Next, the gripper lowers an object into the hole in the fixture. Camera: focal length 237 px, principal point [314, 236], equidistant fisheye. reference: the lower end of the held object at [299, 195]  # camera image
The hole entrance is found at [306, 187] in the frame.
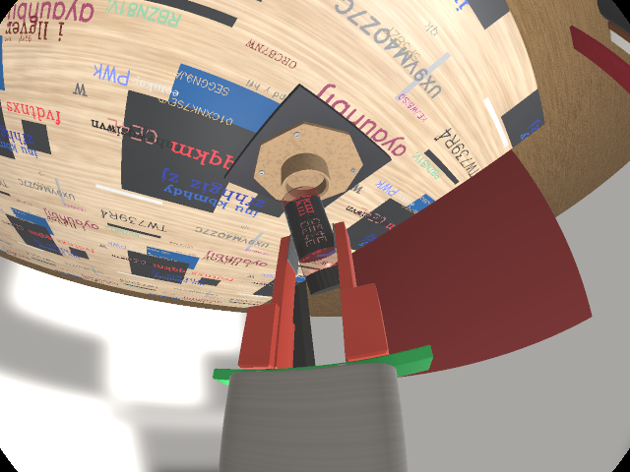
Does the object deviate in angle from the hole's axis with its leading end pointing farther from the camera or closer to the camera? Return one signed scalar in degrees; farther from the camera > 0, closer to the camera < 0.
-11
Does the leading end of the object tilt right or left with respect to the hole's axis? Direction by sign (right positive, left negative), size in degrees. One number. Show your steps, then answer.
Leading end at [299, 195]
50 mm back along its center line: [319, 257]
If it were straight, that would be at [305, 255]
The difference has a component of 14.3 px right
At about 1.52 px/mm, that's 14.3 / 1.52 = 9.4 mm
Its back end leans asin(9.4 / 50) = 11° that way, so its leading end points left
Answer: -11
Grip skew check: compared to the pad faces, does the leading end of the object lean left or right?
left
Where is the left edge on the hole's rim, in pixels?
[286, 190]
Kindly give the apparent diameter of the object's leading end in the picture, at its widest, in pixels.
32 px
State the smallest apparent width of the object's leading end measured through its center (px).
15 px
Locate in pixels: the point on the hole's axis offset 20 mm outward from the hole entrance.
[309, 208]
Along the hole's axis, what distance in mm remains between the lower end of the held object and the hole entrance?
5.3 mm
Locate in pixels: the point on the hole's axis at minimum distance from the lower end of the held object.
[307, 192]
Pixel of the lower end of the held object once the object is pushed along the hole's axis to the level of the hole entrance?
[298, 190]
